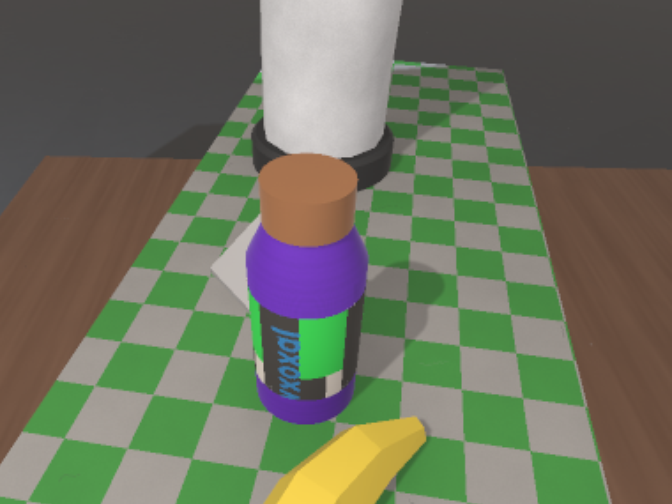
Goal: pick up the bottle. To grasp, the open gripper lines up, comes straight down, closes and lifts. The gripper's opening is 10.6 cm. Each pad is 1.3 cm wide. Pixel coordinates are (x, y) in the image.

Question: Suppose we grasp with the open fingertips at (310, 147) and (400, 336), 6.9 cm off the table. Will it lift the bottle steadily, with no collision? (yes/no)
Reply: no
